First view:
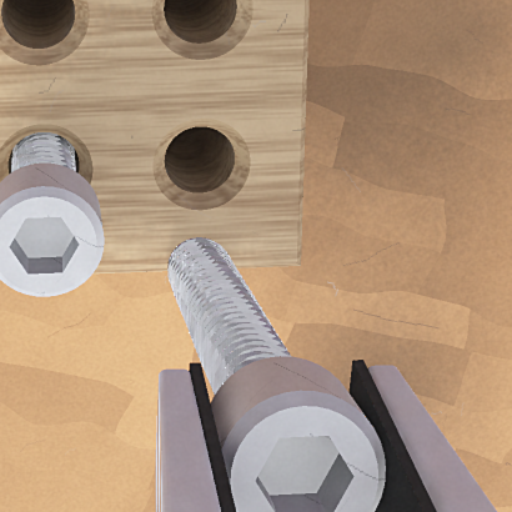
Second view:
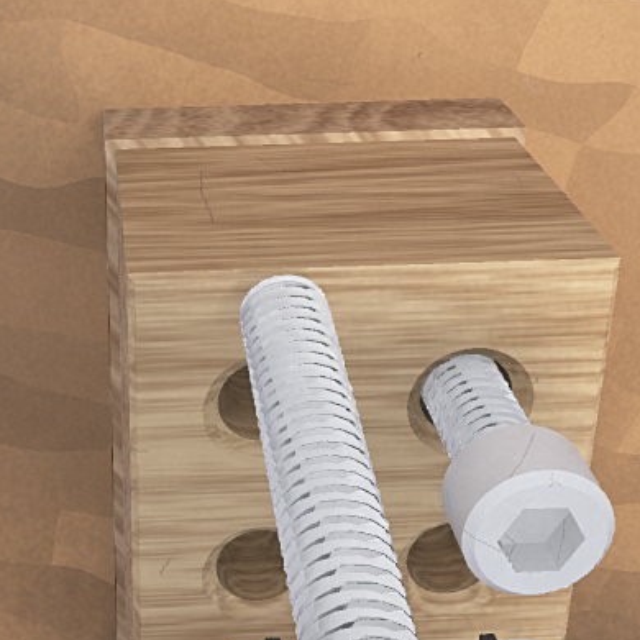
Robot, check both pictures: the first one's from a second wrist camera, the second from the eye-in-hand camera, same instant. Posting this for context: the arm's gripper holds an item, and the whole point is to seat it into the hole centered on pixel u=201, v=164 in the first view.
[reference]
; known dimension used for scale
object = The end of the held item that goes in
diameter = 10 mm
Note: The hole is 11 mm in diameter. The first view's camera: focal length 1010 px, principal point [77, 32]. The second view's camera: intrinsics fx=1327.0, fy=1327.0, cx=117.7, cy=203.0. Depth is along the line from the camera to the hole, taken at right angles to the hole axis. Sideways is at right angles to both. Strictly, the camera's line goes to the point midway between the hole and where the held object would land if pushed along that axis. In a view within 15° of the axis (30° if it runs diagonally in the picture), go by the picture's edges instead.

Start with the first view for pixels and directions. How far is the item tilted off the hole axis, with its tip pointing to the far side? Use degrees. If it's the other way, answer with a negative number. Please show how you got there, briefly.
If it were straight, the item would be seen about 28° from end-on
It's seen about 19° from end-on
Its rear end leans 28 - 19 = 9° to the near side, so its tip points to the far side
Answer: +9

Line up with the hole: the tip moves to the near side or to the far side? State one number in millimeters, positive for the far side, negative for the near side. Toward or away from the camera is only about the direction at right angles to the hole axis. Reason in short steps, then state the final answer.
The first view: tip at [198, 267], hole at [201, 164]
The second view: tip at [282, 308], hole at [266, 410]
Let g be the gap along the axis, d the offset away from the first view's camera, and s the offset to the right in the first view
s ≈ -5.9 mm
In the first view it looks 14.2 mm out along the axis: 0.4 g + 0.92 d + 0.04 s = 14.2
In the second view it looks -10.4 mm out along the axis: 0.55 g - 0.83 d + 0.08 s = -10.4
Solving: g = 3.4 mm, d = 14.2 mm
Answer: -14.2

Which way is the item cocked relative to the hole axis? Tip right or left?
left
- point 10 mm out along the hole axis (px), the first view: [212, 190]
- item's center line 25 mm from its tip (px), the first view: [227, 325]
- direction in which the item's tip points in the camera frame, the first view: [-0.03, -0.07, 1.00]
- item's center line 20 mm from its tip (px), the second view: [311, 434]
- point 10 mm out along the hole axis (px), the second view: [278, 459]
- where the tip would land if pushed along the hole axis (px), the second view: [278, 293]
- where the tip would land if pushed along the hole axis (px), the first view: [194, 257]
